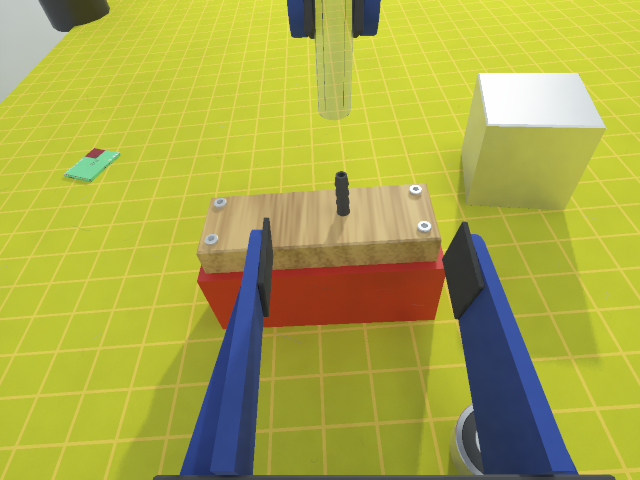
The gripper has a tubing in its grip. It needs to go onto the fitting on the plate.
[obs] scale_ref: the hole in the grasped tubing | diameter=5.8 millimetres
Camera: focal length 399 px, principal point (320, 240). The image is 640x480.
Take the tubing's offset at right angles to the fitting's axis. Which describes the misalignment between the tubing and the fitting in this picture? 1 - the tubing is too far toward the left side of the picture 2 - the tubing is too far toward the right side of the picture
1

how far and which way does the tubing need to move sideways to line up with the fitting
0.9 mm right

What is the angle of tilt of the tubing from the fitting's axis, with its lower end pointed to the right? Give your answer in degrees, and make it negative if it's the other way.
-3

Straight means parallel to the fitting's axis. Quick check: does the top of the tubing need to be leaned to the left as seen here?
Yes.

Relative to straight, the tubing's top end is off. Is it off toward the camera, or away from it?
toward

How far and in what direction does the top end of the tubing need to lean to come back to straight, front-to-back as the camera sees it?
9° away from the camera
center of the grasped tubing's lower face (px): (334, 109)
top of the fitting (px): (341, 174)
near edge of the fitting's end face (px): (341, 178)
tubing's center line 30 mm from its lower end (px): (333, 10)
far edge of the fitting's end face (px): (340, 171)
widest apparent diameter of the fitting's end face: 11 px
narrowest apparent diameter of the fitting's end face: 7 px
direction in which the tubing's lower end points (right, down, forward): [0.04, 0.54, 0.84]
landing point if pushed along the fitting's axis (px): (338, 177)
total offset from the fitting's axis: 1.8 mm
